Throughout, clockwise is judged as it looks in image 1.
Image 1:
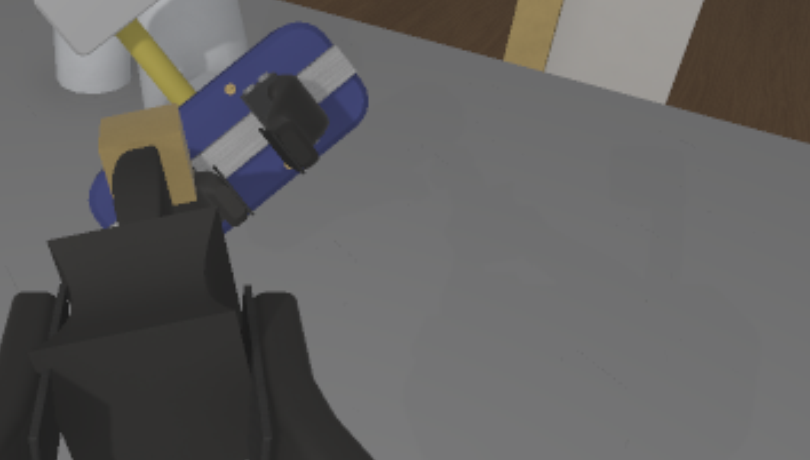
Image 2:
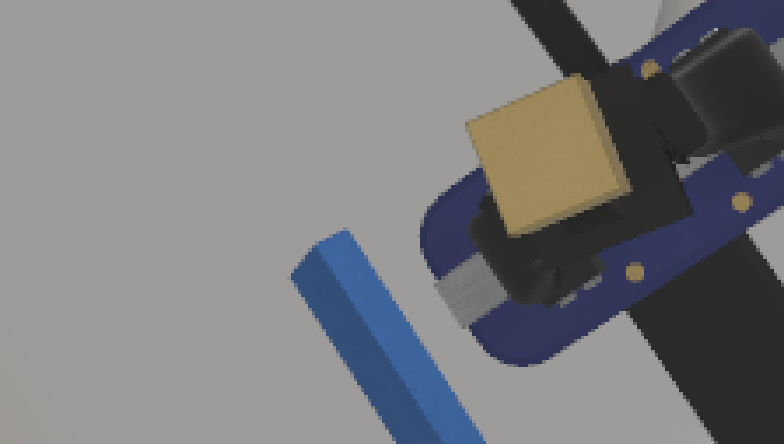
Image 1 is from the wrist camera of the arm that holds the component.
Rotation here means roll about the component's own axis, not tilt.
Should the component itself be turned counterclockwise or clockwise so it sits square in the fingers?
Clockwise

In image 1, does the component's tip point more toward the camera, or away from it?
Away

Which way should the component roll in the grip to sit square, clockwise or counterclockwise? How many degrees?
Clockwise, 13°
